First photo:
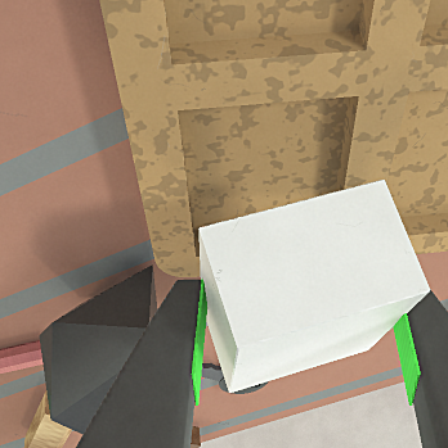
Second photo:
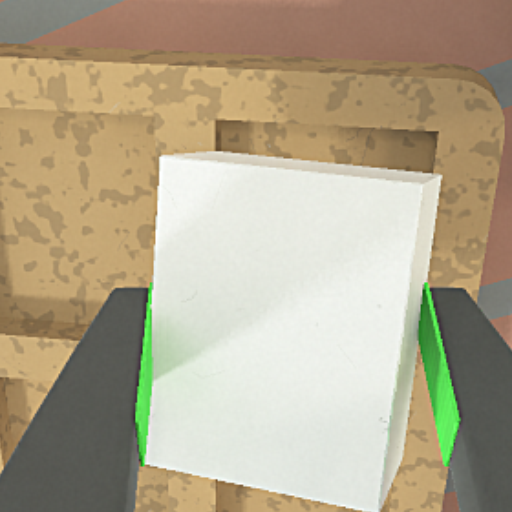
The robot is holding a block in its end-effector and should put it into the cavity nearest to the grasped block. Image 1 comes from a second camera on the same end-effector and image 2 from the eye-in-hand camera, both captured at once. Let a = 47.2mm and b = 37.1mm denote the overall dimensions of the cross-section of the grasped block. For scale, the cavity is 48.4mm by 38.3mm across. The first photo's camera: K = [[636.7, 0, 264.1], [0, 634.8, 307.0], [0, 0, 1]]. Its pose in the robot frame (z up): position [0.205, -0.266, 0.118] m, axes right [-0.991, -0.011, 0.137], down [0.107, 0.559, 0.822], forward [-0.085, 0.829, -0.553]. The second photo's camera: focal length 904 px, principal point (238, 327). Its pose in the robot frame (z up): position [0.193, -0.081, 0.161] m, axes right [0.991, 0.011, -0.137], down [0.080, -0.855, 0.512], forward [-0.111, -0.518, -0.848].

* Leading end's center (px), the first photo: (280, 249)
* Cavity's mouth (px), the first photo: (267, 186)
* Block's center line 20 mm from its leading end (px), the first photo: (309, 332)
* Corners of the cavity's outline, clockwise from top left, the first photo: (177, 110), (359, 96), (335, 242), (195, 256)
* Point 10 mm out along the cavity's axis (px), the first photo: (273, 216)
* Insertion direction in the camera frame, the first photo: [-0.14, -0.82, 0.55]
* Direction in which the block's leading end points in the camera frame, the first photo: [-0.31, -0.92, 0.25]
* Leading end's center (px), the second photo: (309, 304)
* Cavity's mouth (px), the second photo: (317, 251)
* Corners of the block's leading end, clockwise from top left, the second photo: (216, 150), (441, 174), (402, 457), (195, 417)
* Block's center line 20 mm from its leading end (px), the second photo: (277, 330)
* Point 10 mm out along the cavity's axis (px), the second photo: (313, 276)
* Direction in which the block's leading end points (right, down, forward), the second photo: [0.31, -0.21, 0.93]
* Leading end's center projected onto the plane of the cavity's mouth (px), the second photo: (317, 252)
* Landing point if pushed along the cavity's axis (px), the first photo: (267, 185)
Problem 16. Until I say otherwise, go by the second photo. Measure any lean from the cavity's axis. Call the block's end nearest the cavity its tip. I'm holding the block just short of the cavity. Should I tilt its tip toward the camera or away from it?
Toward the camera.
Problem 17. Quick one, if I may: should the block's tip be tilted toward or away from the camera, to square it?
Toward
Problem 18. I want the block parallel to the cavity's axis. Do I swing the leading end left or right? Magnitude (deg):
Left, 12°
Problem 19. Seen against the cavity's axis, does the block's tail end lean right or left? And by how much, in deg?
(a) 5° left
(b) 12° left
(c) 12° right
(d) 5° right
b
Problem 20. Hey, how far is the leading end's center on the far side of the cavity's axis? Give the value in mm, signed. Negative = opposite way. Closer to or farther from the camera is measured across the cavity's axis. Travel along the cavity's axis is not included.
0.1
